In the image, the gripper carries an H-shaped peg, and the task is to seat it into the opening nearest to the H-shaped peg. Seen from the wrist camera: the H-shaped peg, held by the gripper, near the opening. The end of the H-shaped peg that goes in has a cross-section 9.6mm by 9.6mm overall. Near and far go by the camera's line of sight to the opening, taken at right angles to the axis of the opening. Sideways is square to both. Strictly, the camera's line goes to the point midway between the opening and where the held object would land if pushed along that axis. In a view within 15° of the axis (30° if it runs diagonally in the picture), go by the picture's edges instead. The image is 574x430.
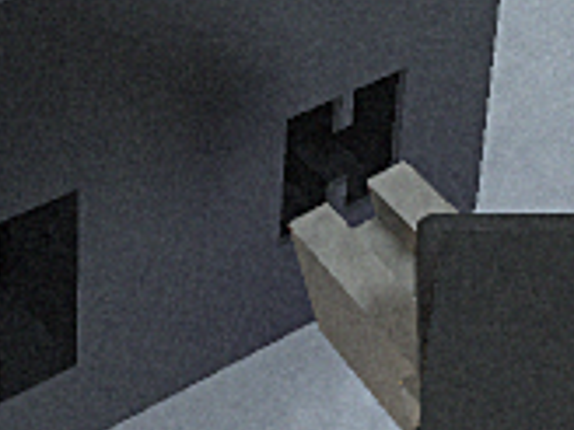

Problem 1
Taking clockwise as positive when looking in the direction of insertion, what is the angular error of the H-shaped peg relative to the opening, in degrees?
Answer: -14°

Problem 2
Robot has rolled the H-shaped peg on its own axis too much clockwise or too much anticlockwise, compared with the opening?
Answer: anticlockwise

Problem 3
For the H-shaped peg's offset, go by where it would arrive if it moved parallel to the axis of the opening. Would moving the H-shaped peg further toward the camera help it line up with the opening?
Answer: No

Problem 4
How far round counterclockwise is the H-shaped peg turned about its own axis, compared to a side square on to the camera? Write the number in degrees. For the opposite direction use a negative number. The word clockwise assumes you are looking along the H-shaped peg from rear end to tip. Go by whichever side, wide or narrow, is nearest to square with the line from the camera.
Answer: -22

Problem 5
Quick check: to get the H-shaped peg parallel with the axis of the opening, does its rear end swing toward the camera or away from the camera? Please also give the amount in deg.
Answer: Away, 14 deg

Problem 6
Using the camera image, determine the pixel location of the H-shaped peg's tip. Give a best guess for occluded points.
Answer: (359, 242)

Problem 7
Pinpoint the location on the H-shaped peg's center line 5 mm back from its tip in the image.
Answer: (393, 279)

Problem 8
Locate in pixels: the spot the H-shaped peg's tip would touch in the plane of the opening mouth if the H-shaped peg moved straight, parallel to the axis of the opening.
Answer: (293, 184)
